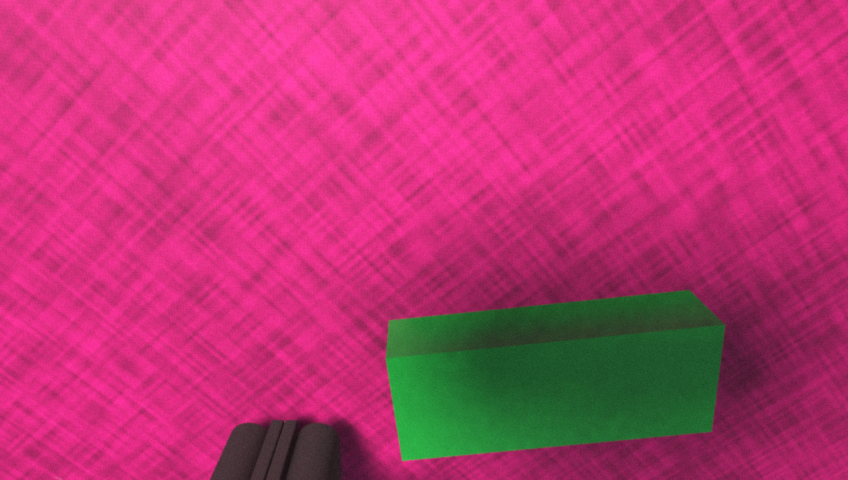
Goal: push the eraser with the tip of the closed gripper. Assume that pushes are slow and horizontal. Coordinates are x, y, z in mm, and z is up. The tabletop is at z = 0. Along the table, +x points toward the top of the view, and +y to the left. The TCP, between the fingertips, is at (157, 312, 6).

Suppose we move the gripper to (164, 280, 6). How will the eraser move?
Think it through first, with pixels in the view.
The push goes from (289, 459) to (452, 431).
In the view, it goes mostly right.
The center of mass is at (546, 374).
The push's line passes below the center of mass.
Pushing right, below the center of mass, turns it counterclockwise.
Answer: It slides, and turns counterclockwise by about 5° (seen from above).
